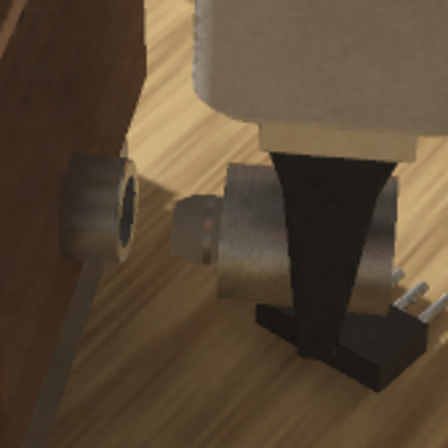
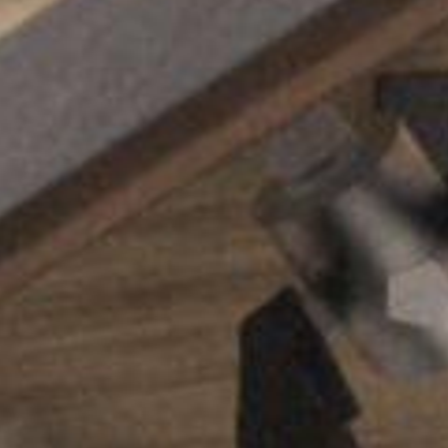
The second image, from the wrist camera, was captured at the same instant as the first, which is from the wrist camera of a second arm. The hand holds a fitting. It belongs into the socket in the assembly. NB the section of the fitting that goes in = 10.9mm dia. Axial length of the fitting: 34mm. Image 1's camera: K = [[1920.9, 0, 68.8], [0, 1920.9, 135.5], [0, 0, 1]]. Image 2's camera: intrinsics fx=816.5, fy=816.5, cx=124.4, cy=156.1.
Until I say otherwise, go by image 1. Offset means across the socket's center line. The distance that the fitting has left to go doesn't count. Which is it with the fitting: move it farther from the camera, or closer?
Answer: Move it closer to the camera, 12.6 mm.
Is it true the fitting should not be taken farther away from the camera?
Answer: Yes
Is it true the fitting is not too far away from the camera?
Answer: No
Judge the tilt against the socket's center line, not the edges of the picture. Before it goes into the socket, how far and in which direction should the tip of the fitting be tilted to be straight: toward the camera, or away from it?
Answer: 4.7° away from the camera
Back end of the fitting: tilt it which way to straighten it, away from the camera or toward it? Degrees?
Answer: Toward the camera, 4.7°
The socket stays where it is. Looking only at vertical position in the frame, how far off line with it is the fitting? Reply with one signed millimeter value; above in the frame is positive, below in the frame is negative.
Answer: -1.5 mm
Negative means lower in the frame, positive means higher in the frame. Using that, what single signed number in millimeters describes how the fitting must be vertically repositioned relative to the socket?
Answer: +1.5 mm
